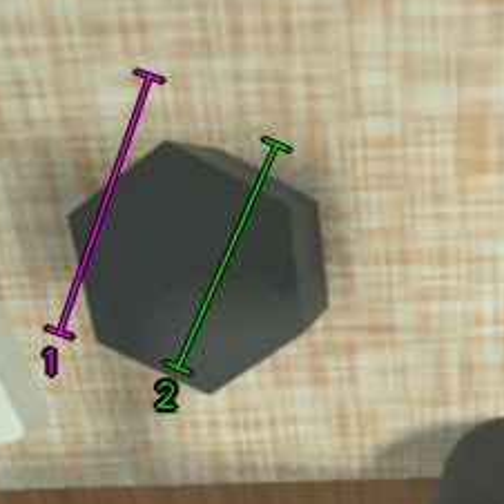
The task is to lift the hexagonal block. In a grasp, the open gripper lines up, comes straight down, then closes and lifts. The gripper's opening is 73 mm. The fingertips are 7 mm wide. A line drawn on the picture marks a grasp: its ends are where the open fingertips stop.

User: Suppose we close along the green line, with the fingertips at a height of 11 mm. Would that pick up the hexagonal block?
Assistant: Yes.
